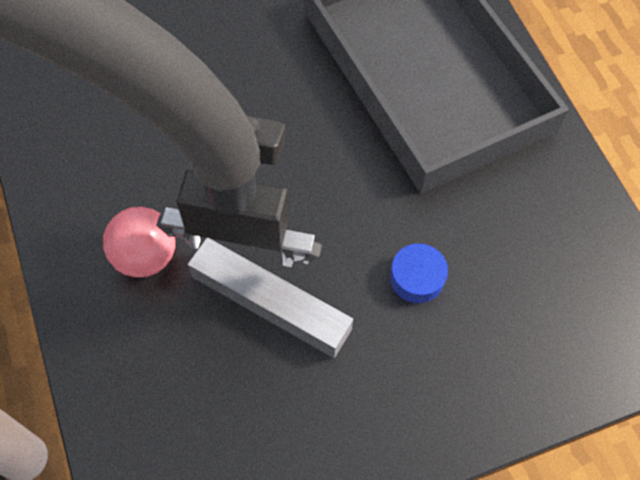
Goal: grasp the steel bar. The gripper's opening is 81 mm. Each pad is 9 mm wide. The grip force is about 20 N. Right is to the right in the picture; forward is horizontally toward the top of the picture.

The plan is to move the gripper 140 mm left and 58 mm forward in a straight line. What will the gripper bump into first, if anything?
The ball
